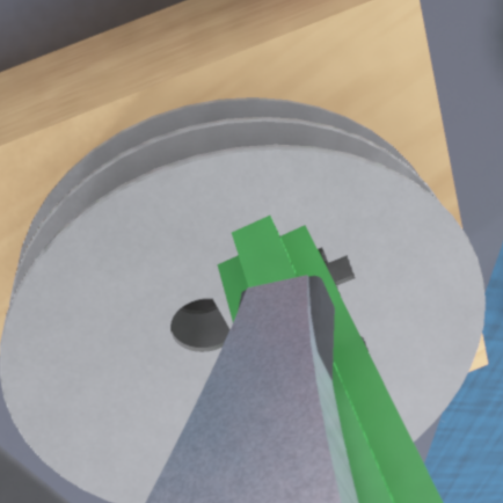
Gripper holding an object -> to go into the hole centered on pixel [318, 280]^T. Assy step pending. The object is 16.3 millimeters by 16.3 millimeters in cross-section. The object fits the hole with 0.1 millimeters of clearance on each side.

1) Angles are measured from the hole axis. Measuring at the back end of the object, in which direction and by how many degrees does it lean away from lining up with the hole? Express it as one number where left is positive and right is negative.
-2°
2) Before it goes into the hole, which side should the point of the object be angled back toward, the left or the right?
It should be angled back toward the right.
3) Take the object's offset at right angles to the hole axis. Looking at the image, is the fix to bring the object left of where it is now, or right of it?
The fix is to bring it right.
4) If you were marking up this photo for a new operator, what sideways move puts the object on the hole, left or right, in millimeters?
Right, 7.7 mm
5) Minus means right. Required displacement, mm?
-7.7 mm
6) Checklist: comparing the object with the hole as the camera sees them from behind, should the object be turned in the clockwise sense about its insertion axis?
Yes
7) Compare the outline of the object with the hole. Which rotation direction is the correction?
Clockwise
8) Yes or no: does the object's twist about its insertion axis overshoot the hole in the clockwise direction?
No
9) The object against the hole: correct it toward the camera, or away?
away
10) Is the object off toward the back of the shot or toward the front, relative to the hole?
Toward the front
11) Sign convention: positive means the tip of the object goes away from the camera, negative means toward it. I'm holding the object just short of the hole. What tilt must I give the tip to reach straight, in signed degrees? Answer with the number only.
2
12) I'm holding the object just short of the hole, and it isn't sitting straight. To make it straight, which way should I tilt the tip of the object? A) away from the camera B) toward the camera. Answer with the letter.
A
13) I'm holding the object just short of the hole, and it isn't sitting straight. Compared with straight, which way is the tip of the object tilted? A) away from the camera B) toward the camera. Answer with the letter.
B
